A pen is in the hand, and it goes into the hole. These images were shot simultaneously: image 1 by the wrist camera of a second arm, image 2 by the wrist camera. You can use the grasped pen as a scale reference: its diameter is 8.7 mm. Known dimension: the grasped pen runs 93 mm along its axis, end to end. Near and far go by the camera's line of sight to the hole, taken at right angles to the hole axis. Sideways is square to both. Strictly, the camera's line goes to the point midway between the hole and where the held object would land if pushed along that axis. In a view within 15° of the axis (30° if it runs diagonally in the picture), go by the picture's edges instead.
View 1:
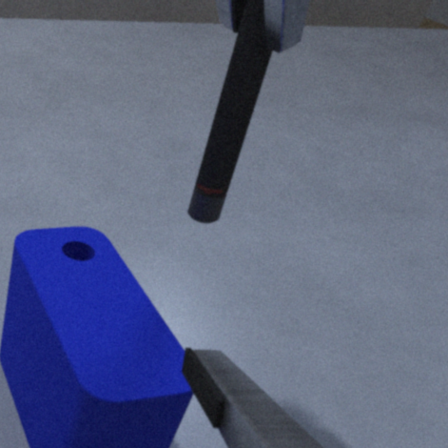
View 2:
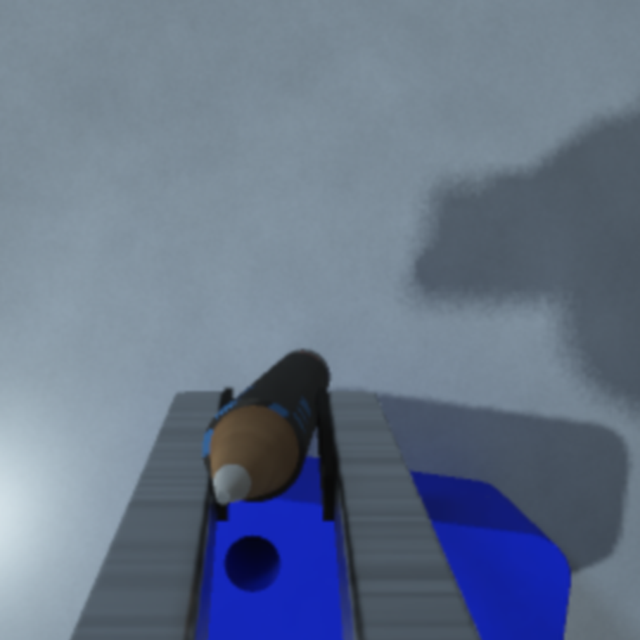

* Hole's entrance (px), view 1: (78, 250)
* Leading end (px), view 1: (202, 217)
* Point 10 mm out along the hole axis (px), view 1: (84, 221)
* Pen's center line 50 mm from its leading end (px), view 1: (258, 30)
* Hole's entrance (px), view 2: (252, 563)
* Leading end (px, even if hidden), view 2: (303, 375)
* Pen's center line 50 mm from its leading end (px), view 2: (277, 414)
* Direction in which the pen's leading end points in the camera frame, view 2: [0.08, 0.03, 1.00]
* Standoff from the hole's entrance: 11.4 mm
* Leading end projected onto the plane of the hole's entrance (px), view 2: (302, 370)
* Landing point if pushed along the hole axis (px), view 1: (190, 250)
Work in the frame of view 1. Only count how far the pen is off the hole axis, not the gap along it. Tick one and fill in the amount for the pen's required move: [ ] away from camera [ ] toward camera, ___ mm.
Toward camera, 15.3 mm
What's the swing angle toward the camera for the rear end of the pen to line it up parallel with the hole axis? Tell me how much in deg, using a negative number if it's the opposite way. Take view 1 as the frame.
+2.9
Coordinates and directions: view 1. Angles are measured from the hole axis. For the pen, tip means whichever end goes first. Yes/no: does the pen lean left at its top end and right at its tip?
yes
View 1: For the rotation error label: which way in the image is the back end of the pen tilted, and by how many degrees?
Left, 2.5°
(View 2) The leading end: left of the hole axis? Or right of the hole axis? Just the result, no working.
Right
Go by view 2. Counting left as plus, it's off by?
-8.6 mm
